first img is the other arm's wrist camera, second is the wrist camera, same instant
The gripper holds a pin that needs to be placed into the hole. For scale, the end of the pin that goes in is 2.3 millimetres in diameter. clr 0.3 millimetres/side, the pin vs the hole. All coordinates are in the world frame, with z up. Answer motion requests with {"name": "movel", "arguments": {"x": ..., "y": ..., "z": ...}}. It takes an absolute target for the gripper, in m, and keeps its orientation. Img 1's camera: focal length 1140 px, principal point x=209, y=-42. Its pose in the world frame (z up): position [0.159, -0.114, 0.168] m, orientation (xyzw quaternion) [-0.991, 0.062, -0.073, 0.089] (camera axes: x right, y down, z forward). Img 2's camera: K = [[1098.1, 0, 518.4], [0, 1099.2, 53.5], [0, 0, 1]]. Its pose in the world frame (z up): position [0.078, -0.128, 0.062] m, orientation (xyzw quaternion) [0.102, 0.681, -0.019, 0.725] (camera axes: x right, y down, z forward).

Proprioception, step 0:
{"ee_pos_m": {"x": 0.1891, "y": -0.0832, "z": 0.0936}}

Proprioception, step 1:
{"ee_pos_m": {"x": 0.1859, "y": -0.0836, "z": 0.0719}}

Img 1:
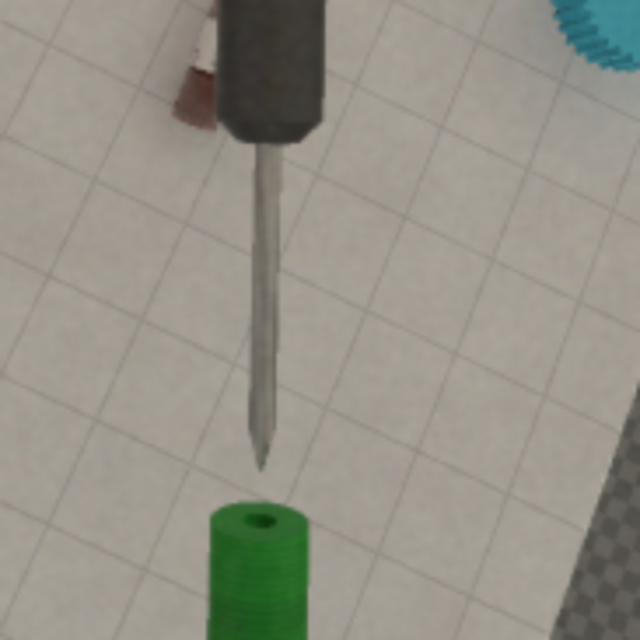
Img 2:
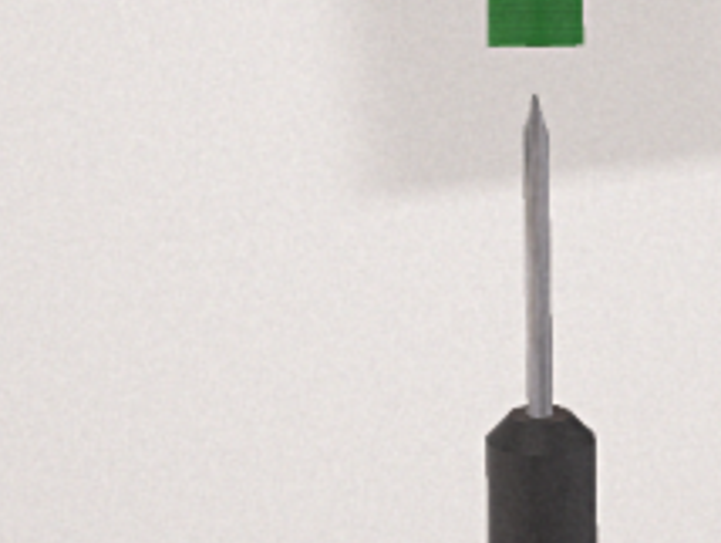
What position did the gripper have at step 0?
{"x": 0.1891, "y": -0.0832, "z": 0.0936}
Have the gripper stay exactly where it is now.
{"name": "movel", "arguments": {"x": 0.1859, "y": -0.0836, "z": 0.0719}}
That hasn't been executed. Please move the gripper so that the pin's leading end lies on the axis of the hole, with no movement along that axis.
{"name": "movel", "arguments": {"x": 0.1859, "y": -0.0836, "z": 0.0717}}
